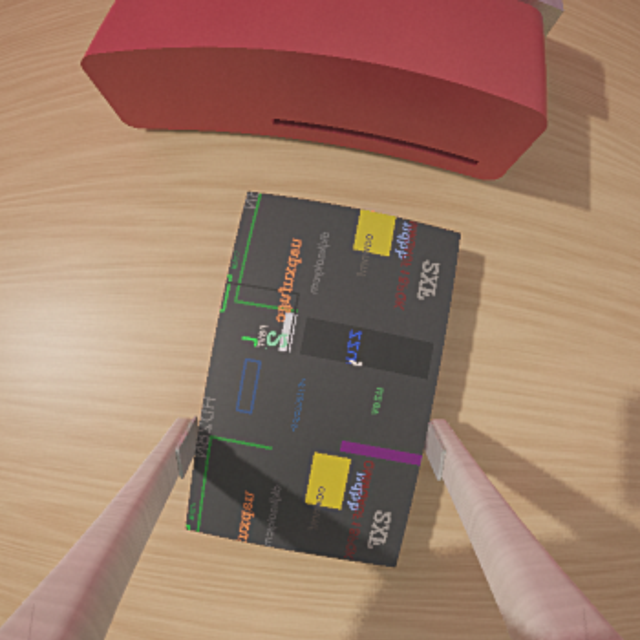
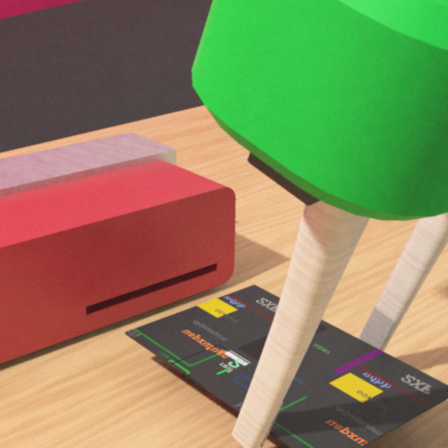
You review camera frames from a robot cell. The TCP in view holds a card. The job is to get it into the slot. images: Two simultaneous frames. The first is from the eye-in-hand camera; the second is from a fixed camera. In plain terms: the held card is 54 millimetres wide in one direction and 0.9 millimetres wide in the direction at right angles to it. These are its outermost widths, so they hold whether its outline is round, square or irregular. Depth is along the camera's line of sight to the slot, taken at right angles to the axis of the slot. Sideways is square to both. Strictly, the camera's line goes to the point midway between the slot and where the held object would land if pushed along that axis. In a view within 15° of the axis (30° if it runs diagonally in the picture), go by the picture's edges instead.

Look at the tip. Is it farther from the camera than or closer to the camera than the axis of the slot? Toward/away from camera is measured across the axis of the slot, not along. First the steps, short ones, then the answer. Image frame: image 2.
Image 2: tip at [193, 307], slot at [155, 287]
Image 1: tip at [355, 208], slot at [376, 137]
Let g be the gap along the axis, d the offset away from image 2's camera, and s the offset downward in image 2
s ≈ -0.7 mm
In image 2 it looks 14.1 mm out along the axis: 0.68 g + 0.73 d = 14.1
In image 1 it looks -1.7 mm across the axis (right is positive): 0.75 d - 0.66 s = -1.7
Solving: g = 23.8 mm, d = -2.9 mm
Answer: Closer
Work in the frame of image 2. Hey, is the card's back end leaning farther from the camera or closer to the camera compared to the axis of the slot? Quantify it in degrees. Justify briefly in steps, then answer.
Tip at [193, 307]
50 mm back along its center line: [299, 370]
If it were straight, that would be at [299, 370]
The difference has a component of 0.0 px farther from the camera
At about 2.08 px/mm, that's 0.0 / 2.08 = 0.0 mm
Its back end leans asin(0.0 / 50) = 0° that way
Answer: 0°
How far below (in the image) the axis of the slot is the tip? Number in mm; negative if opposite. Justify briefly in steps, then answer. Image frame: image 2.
Tip at [193, 307], slot at [155, 287]
Gap along the axis ≈ 23.7 mm
Pushed straight in, it lands at [151, 283]
Its miss has a component of 2.0 px up in the image
Scale that way ≈ 2.89 px/mm
Offset = 2.0 / 2.89 = 0.7 mm
Answer: -0.7
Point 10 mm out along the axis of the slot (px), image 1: [370, 168]
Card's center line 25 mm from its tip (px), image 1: [336, 303]
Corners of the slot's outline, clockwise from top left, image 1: [271, 118], [479, 161], [475, 166], [272, 124]
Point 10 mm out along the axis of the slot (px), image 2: [172, 298]
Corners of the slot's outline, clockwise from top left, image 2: [86, 306], [217, 262], [217, 270], [86, 315]
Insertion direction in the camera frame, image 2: [-0.65, -0.26, 0.72]
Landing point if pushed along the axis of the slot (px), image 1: [370, 131]
